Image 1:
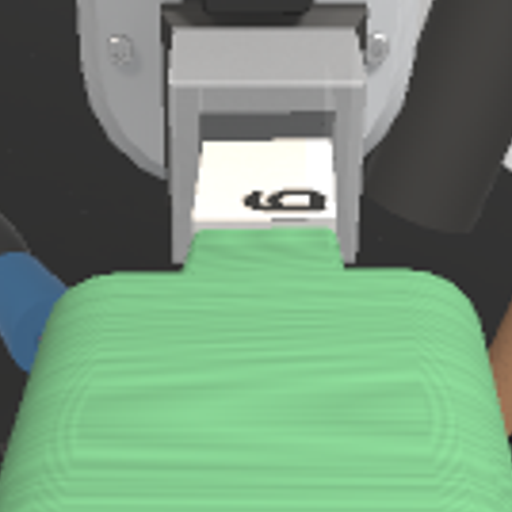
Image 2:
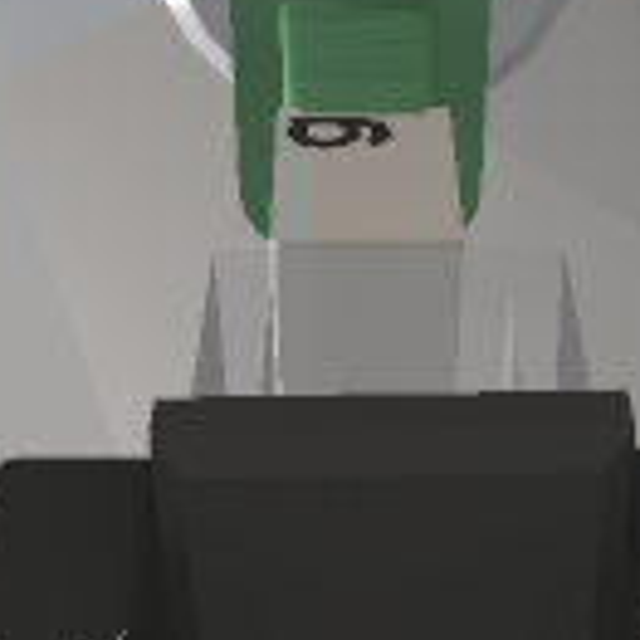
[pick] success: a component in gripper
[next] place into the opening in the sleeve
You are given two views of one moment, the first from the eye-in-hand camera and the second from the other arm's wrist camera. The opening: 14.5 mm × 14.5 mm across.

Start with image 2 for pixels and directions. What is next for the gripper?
Tilt the component's back end 2° further from the camera, pivoting on its leading end. Move the component 1.6 mm to the right. Then push it straight in.
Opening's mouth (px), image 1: (265, 177)
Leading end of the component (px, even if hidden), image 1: (267, 198)
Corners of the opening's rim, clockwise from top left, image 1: (198, 112), (335, 111), (329, 238), (200, 239)
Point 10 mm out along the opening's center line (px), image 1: (267, 216)
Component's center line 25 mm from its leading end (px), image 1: (263, 313)
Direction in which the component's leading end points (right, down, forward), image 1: [0.05, -0.61, 0.79]
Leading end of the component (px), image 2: (366, 321)
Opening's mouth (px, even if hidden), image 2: (391, 393)
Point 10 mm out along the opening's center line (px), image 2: (389, 314)
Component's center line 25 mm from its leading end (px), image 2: (362, 153)
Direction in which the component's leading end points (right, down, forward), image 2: [0.03, 0.65, -0.76]
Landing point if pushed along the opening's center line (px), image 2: (366, 393)
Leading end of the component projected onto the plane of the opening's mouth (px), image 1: (265, 163)
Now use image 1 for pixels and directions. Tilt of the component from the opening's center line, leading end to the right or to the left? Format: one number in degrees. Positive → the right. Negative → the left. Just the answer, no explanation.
2
